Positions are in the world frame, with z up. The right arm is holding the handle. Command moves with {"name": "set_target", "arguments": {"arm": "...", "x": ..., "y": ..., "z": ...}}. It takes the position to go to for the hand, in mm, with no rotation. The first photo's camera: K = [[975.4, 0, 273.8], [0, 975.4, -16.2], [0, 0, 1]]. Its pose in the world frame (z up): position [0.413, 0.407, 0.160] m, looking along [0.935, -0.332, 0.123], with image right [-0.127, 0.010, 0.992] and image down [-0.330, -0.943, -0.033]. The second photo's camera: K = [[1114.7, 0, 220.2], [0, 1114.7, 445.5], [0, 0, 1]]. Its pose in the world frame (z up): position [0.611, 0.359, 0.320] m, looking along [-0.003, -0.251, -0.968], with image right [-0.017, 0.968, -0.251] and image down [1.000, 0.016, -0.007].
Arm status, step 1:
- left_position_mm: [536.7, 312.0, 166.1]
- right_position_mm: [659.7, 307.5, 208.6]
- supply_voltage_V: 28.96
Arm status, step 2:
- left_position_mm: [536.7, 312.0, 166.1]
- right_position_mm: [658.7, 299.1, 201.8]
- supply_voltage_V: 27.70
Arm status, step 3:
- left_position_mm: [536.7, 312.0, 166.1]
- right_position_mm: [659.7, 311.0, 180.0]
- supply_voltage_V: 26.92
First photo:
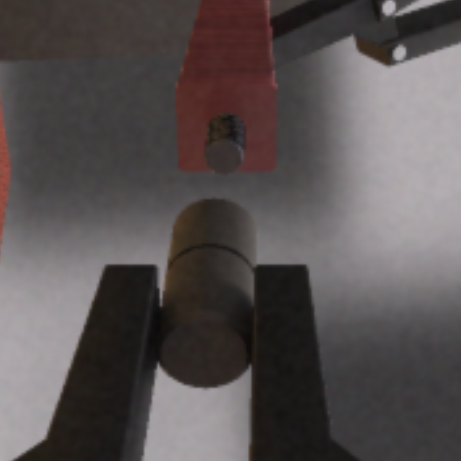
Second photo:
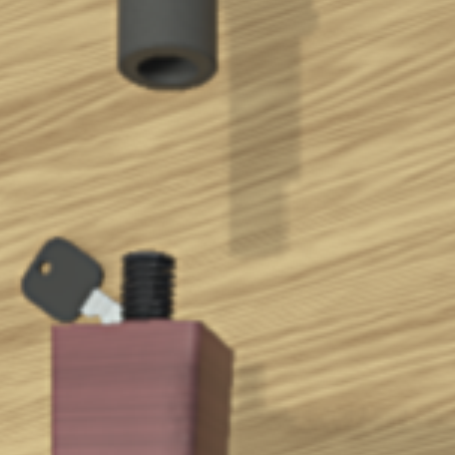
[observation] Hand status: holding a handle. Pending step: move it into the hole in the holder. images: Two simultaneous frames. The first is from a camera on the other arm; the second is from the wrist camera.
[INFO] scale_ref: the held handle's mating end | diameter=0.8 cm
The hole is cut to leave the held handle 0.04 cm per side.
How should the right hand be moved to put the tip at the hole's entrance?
{"name": "set_target", "arguments": {"arm": "right", "x": 632.4, "y": 312.0, "z": 176.3}}
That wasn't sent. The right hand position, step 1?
[659.7, 307.5, 208.6]
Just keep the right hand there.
{"name": "set_target", "arguments": {"arm": "right", "x": 659.7, "y": 311.0, "z": 180.0}}
